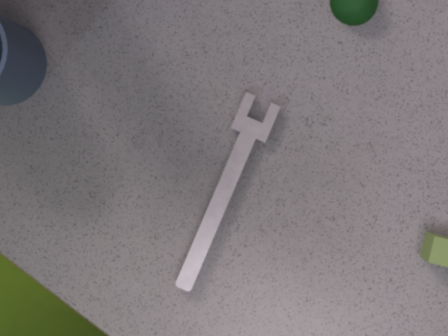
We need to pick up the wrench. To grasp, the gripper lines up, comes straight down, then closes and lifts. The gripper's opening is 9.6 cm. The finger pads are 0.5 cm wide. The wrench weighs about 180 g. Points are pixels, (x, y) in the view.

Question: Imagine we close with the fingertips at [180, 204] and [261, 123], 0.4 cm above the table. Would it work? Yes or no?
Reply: No
